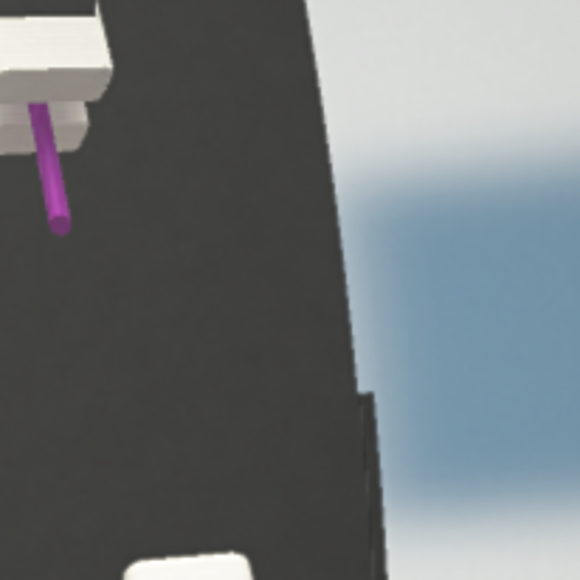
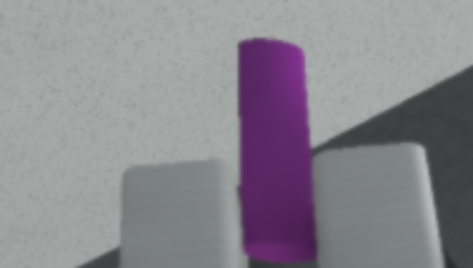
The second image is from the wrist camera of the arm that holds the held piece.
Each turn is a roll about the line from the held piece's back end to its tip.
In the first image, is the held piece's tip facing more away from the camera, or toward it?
toward

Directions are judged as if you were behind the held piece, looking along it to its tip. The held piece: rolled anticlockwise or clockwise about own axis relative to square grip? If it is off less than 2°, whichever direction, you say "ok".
clockwise

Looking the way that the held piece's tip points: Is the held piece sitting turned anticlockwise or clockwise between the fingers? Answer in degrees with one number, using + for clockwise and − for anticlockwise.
18.4

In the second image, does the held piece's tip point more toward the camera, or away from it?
away

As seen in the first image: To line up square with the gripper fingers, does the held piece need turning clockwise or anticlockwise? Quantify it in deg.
18.4° clockwise

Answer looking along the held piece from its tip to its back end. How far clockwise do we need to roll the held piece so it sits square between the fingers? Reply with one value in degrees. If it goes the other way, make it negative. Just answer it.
18.4
